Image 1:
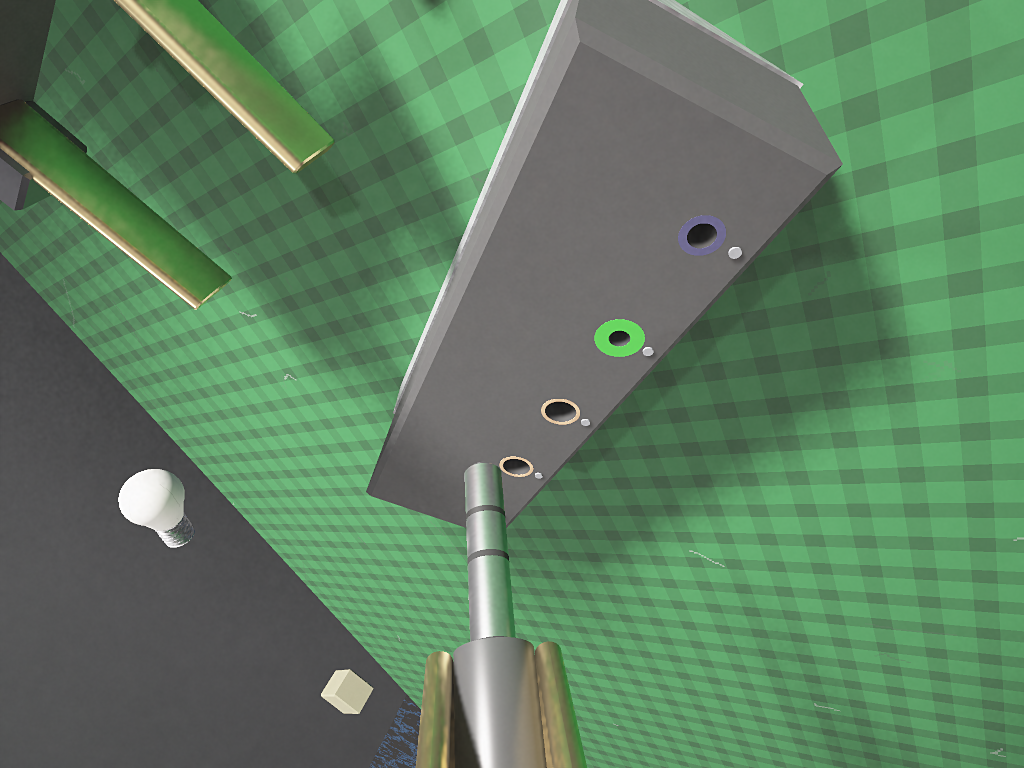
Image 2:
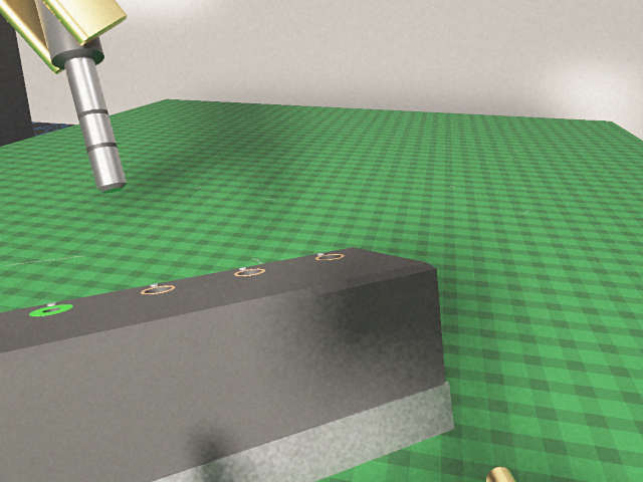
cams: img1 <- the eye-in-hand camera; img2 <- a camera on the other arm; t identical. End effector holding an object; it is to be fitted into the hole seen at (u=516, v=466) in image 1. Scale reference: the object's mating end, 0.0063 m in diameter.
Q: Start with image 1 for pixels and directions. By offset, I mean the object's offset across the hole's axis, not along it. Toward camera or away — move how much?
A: 37.0 mm away from the camera.
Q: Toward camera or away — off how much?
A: 37.0 mm toward the camera.
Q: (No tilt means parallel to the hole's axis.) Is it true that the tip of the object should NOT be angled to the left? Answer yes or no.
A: yes
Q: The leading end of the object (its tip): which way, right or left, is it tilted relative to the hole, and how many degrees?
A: Left, 13°
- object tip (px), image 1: (482, 469)
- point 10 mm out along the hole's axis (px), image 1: (510, 500)
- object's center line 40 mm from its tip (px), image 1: (498, 736)
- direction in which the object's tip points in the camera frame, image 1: [-0.09, -0.73, 0.68]
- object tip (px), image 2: (113, 190)
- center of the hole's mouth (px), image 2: (249, 272)
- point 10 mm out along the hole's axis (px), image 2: (245, 237)
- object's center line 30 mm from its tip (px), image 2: (78, 59)
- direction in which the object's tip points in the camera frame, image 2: [0.26, 0.96, -0.03]
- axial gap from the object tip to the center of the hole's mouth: 27.2 mm
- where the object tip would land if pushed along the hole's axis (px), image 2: (131, 310)
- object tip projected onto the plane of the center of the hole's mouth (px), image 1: (505, 360)
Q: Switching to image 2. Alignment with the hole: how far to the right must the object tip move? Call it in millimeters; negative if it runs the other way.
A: 29.7
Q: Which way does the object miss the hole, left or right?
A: left
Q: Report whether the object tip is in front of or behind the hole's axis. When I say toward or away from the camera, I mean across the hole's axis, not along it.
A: in front
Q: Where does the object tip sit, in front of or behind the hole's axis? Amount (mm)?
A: in front, 23.1 mm
